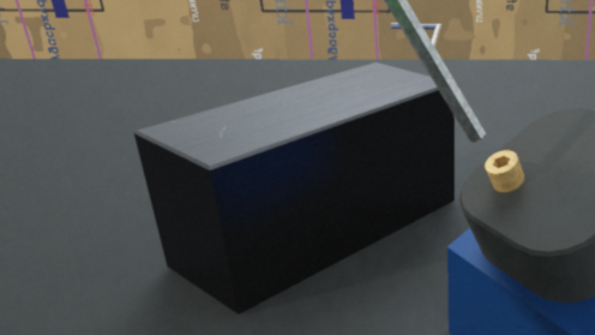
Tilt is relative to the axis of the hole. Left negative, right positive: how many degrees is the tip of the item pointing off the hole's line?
9°

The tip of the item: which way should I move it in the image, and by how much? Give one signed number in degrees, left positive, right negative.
9°

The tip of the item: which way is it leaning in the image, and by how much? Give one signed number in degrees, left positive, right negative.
-9°

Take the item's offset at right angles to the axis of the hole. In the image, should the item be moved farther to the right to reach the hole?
Yes

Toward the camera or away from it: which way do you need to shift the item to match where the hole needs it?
Away

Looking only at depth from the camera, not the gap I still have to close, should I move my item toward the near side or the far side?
Toward the far side.

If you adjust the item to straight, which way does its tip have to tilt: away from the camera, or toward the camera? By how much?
Away from the camera, 14 degrees

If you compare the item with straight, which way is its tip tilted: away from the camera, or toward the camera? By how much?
Toward the camera, 14 degrees

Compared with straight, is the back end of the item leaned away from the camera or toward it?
Away from the camera
